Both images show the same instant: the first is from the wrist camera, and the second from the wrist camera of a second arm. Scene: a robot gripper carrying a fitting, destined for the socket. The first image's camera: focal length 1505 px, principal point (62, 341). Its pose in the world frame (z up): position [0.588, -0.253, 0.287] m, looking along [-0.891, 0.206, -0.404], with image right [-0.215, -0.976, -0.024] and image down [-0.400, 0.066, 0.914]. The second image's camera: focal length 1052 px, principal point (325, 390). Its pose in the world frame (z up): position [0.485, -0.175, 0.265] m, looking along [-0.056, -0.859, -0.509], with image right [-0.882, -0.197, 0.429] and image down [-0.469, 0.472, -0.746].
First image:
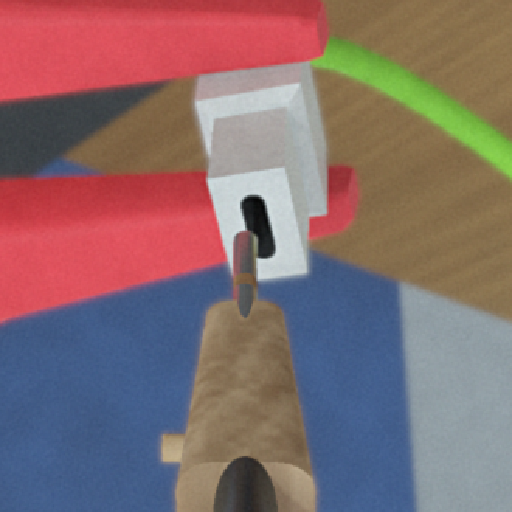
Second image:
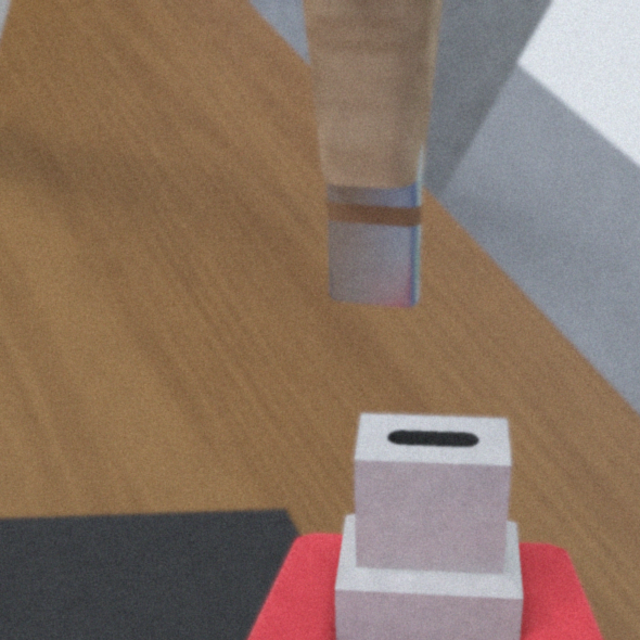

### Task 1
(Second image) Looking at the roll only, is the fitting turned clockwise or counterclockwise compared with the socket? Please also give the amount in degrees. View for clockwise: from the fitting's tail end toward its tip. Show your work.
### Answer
Across its tip, its midline runs from (330, 295) to (418, 304)
Matched to the socket, that would run from (328, 299) to (419, 300)
So it's rolled about 11° clockwise
Answer: clockwise, 11 degrees
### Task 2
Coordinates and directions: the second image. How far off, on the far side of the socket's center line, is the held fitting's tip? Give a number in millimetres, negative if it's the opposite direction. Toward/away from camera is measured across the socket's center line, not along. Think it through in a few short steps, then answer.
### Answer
The second image: tip at (373, 299), socket at (433, 438)
The first image: tip at (244, 262), socket at (258, 227)
Let g be the gap along the axis, d the offset away from the second image's camera, and s the offset to the right in the second image
s ≈ -4.5 mm
In the second image it looks 9.7 mm out along the axis: 0.85 g + 0.53 d + 0.02 s = 9.7
In the first image it looks -0.9 mm across the axis (right is positive): 0.96 d + 0.27 s = -0.9
Solving: g = 11.3 mm, d = 0.3 mm
Answer: 0.3
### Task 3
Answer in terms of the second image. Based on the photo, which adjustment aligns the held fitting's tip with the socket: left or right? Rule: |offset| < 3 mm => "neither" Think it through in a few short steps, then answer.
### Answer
Tip at (373, 299), socket at (433, 438)
Gap along the axis ≈ 11.3 mm
Pushed straight in, it lands at (373, 435)
Its miss has a component of 59.2 px left
Scale that way ≈ 13.22 px/mm
Offset = 59.2 / 13.22 = 4.5 mm
Answer: right
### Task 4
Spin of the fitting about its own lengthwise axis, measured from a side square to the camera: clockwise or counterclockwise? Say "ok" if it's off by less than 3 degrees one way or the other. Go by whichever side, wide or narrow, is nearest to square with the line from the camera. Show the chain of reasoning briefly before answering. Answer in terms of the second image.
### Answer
Across its tip, its midline runs from (330, 295) to (418, 304)
Square to the camera, that would run from (328, 300) to (419, 299)
So it's rolled about 15° clockwise
Answer: clockwise
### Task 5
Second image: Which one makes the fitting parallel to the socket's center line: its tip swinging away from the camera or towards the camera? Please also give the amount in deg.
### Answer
away, 2 degrees
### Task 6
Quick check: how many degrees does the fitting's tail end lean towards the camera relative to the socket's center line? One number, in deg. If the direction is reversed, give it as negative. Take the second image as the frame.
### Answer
-2
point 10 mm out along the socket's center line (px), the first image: (254, 297)
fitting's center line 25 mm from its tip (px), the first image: (245, 481)
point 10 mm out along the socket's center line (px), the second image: (436, 318)
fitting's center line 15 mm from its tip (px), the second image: (373, 83)
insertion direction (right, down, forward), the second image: [0.02, 0.87, 0.49]
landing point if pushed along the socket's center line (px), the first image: (250, 184)
